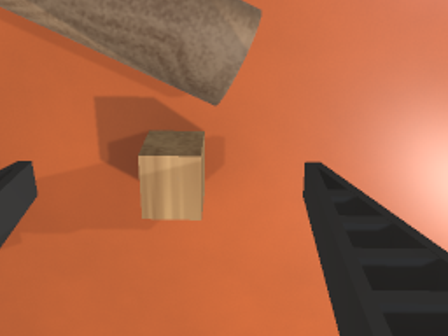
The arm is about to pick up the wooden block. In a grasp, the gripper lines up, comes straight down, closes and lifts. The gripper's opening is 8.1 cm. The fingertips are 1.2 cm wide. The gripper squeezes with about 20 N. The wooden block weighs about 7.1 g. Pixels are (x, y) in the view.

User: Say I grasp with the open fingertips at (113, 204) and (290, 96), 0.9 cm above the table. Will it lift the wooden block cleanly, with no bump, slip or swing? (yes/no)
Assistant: yes
